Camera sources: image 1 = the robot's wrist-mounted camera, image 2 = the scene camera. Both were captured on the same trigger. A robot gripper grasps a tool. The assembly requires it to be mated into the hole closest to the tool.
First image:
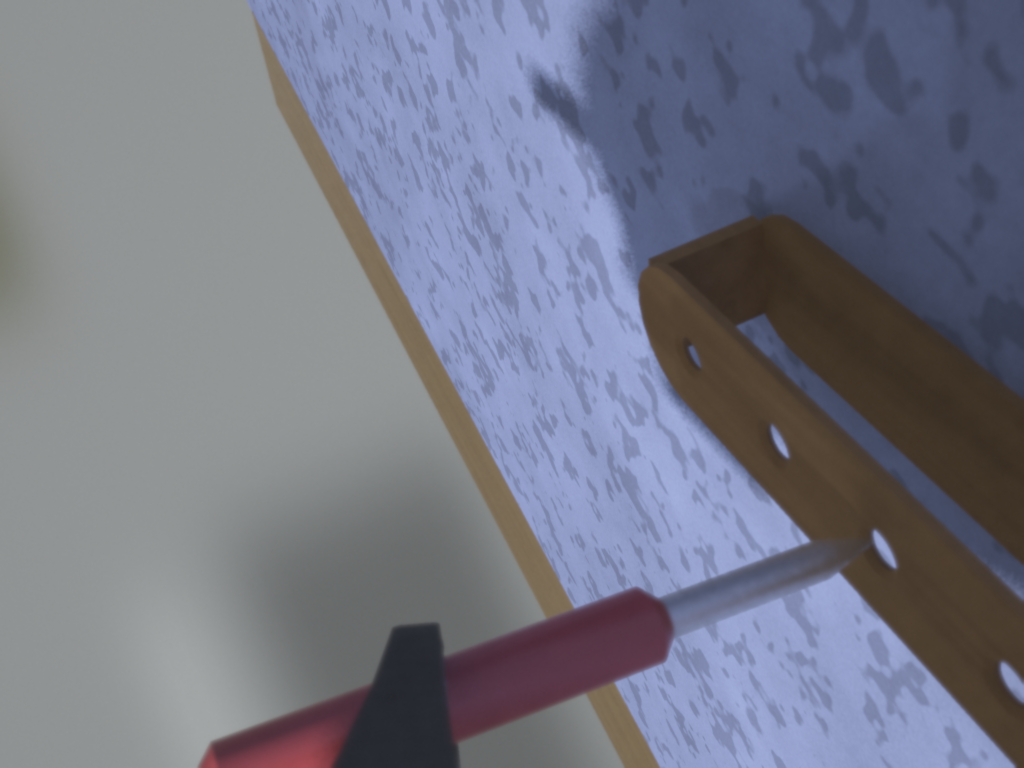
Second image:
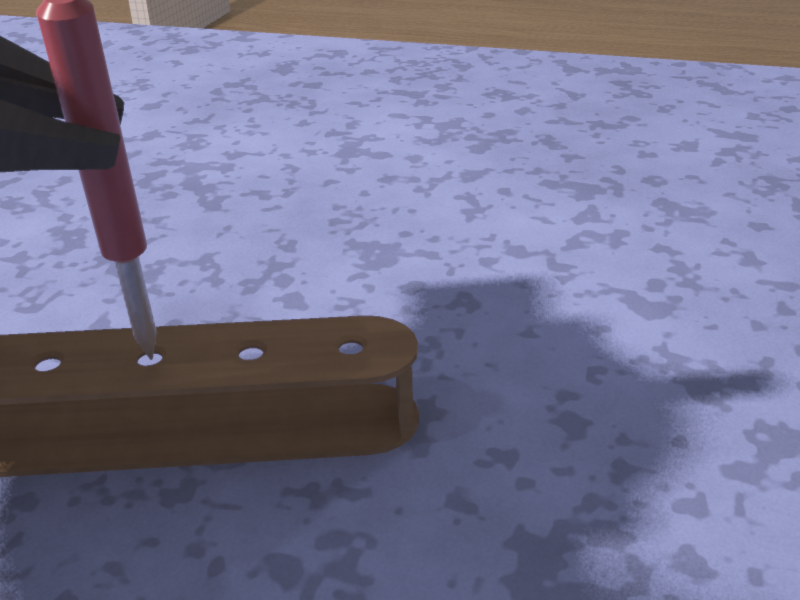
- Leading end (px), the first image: (871, 540)
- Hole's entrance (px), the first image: (876, 553)
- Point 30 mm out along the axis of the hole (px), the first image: (669, 656)
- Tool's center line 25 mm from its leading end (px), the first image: (697, 606)
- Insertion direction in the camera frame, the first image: [0.90, -0.39, 0.20]
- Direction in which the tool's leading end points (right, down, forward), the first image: [0.92, -0.28, 0.29]
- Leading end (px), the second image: (151, 358)
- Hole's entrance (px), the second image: (149, 355)
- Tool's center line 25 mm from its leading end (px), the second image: (130, 273)
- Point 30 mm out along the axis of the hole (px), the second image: (125, 240)
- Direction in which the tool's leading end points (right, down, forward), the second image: [0.00, 0.76, 0.65]
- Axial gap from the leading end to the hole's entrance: 0.2 mm
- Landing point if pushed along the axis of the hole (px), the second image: (151, 359)
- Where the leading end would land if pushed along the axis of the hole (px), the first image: (873, 539)
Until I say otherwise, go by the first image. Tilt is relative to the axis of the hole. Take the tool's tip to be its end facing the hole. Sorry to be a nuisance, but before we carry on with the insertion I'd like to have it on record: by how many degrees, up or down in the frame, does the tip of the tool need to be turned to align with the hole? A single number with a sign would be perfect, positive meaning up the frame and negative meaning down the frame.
+5°
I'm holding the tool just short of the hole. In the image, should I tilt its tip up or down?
Up
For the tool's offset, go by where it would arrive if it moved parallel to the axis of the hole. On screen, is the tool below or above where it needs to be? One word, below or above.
above
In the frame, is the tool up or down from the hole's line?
It's up from the line in the frame.
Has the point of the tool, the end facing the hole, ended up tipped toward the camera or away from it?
Away from it
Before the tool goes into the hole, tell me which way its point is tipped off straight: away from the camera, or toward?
Away
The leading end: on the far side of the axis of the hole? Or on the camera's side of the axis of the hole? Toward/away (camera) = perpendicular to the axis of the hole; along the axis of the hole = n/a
Camera's side
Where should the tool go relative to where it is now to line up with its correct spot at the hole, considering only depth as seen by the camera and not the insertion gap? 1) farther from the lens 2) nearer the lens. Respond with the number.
1
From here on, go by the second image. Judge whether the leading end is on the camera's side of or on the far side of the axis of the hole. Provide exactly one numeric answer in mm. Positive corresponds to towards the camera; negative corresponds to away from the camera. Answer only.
1.9
